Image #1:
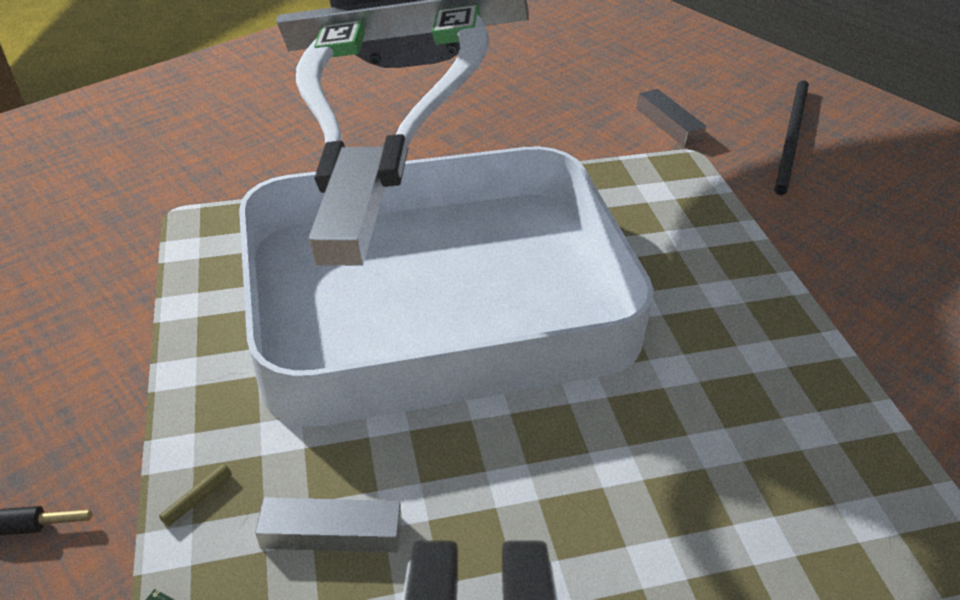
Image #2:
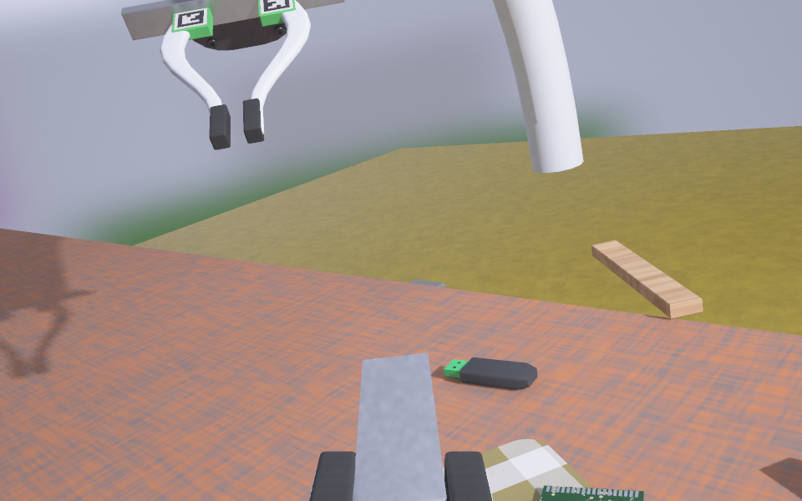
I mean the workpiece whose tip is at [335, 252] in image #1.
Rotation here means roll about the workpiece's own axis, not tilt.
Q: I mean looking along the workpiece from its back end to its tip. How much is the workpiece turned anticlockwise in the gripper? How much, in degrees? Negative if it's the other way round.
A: 7
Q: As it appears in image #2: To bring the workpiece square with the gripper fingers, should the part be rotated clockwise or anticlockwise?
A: clockwise
